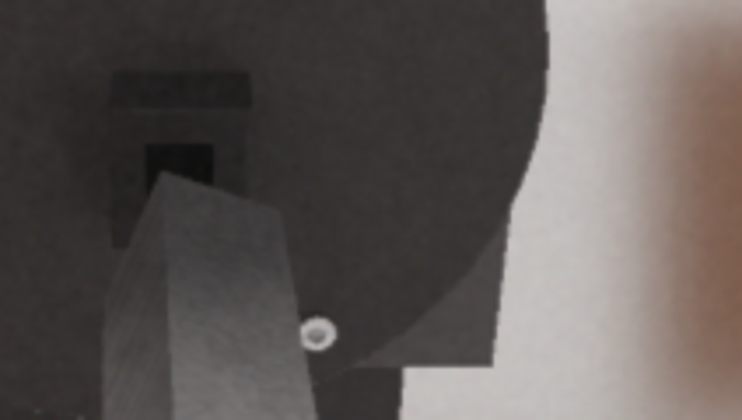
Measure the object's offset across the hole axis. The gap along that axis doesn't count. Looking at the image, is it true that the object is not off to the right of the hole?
No
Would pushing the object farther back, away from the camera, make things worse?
Yes
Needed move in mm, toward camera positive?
1.3 mm
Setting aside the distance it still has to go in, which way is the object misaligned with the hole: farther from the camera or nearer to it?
Farther
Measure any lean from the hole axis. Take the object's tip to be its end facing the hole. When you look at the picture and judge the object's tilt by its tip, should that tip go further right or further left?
The tip should go further right.
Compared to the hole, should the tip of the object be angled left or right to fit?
Right.
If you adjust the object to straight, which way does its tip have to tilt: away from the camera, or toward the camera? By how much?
Toward the camera, 3 degrees
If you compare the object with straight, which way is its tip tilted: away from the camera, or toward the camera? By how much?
Away from the camera, 3 degrees
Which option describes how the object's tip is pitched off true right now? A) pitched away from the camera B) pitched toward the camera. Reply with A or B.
A
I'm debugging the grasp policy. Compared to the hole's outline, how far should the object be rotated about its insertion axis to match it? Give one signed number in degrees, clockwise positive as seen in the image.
-22°
